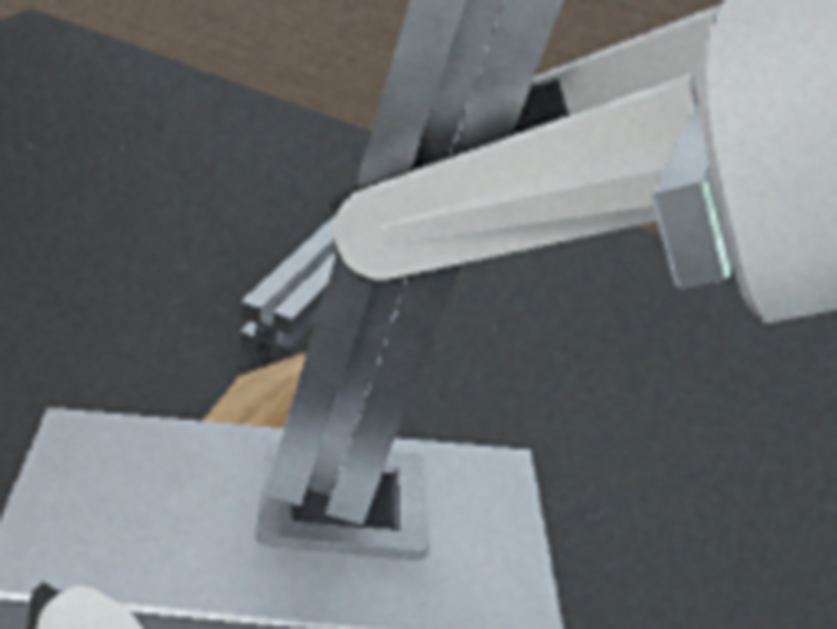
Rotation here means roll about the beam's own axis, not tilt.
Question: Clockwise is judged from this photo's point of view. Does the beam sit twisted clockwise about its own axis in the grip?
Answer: no
